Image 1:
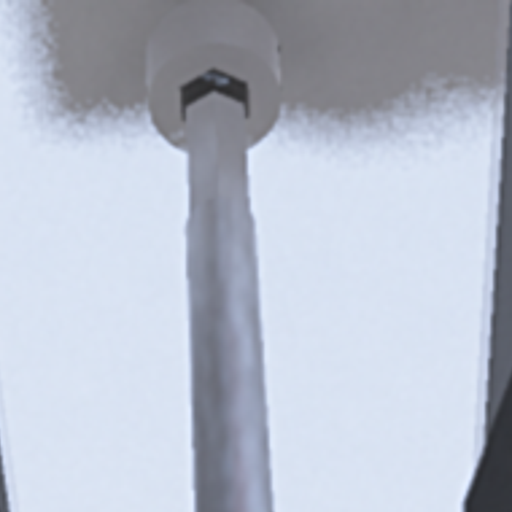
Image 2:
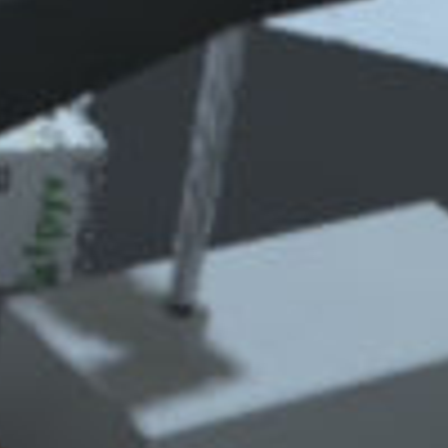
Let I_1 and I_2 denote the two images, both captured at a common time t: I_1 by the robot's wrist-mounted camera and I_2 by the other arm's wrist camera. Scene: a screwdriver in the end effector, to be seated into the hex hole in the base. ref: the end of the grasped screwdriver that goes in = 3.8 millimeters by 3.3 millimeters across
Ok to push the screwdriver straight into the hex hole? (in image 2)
Yes. It's lined up and straight, so guide it straight in.
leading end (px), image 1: (215,118)
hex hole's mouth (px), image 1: (214,102)
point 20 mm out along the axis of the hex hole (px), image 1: (225,327)
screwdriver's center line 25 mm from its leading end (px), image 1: (229,412)
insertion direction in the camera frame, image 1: [-0.01, -0.76, 0.64]
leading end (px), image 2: (181,298)
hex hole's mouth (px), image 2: (179,309)
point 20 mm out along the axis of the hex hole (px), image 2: (205,168)
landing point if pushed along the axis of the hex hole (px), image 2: (179,309)
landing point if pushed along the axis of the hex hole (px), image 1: (214,101)
